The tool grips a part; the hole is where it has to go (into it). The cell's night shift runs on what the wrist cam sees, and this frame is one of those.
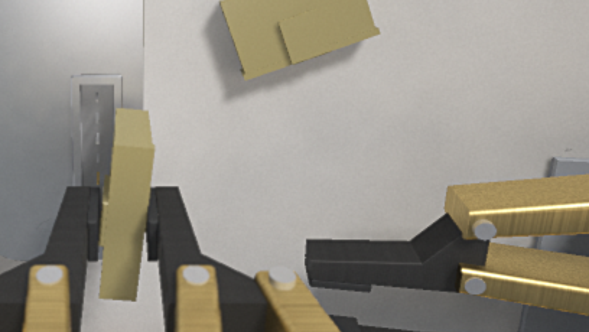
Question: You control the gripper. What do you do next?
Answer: Tilt the part's back end 2° right and 6° closer to the camera, pivoting on its leading end. Turn it 5° counterclockwise, as seen from its back end. Shift the part 7 mm left and 5 mm closer to the camera. Then slide it straight in.

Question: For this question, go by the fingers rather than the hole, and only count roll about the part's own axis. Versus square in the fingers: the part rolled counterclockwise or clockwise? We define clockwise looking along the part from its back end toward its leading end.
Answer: clockwise

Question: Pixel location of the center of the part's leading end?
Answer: [125, 175]

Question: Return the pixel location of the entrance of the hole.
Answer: [97, 155]

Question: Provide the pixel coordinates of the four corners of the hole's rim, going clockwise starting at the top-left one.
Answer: [79, 84], [113, 84], [114, 221], [82, 222]

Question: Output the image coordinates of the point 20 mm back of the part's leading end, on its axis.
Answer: [125, 215]

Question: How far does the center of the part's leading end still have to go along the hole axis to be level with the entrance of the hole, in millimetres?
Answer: 2 mm

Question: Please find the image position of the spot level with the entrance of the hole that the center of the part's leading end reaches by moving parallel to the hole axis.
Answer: [124, 172]

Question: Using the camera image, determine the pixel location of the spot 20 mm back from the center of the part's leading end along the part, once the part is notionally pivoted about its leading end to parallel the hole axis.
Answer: [128, 207]
